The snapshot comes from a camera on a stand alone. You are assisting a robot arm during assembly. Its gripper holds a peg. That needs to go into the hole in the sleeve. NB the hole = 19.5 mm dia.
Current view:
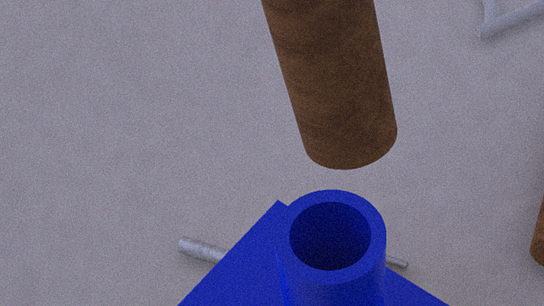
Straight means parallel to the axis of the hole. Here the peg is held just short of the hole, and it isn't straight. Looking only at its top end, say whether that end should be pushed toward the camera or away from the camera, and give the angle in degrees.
Toward the camera, 10°
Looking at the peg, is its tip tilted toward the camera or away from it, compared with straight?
toward
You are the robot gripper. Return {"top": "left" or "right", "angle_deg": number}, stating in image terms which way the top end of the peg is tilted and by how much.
{"top": "left", "angle_deg": 9}
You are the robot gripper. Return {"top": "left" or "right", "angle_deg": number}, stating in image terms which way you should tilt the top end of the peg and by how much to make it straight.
{"top": "right", "angle_deg": 9}
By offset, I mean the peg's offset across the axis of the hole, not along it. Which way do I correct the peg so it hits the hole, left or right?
left
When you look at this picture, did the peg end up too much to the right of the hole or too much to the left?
right
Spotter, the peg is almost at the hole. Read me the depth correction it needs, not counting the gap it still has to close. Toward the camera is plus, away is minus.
-3 mm
